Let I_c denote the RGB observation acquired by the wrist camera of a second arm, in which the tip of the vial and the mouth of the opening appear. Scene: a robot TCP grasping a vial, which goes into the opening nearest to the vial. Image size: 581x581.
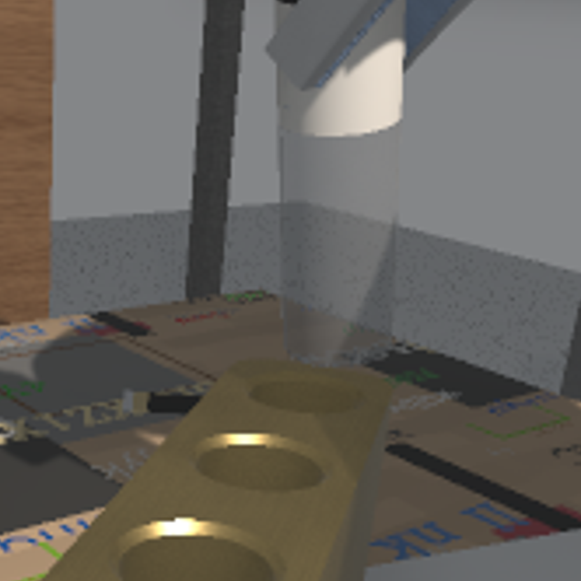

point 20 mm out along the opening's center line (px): (312, 319)
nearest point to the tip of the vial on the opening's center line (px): (309, 343)
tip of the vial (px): (337, 344)
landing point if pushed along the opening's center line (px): (331, 392)
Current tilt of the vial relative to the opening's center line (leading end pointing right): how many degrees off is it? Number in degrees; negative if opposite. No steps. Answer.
6
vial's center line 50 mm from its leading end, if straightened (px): (362, 149)
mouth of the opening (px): (303, 391)
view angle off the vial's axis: 63°
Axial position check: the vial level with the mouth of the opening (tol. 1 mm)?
no
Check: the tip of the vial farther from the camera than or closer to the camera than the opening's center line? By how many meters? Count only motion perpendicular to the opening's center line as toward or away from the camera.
Can't tell exactly from this view: somewhere between 0.007 m closer and 0.005 m farther. I'd look again from closer, or from another side.
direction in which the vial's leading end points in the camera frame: [0.08, 0.83, 0.56]
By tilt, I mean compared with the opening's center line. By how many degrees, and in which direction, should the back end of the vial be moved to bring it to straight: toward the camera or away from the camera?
11°, away from the camera
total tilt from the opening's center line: 13°
